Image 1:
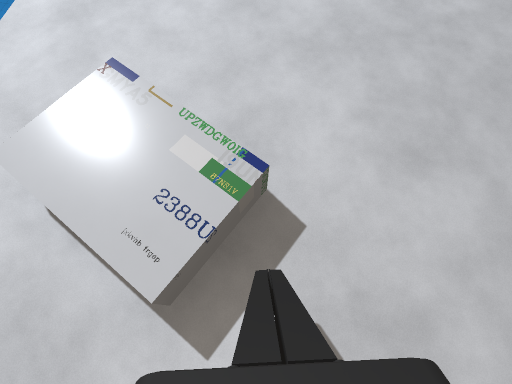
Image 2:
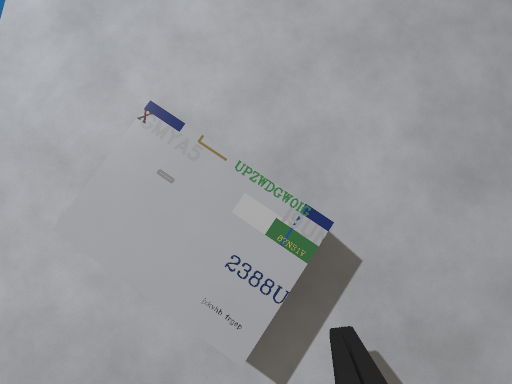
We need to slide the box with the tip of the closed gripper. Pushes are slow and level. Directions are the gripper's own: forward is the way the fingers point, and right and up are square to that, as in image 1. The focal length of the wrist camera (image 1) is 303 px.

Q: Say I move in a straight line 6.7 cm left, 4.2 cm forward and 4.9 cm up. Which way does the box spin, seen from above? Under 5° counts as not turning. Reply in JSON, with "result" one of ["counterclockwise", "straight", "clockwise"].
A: {"result": "straight"}
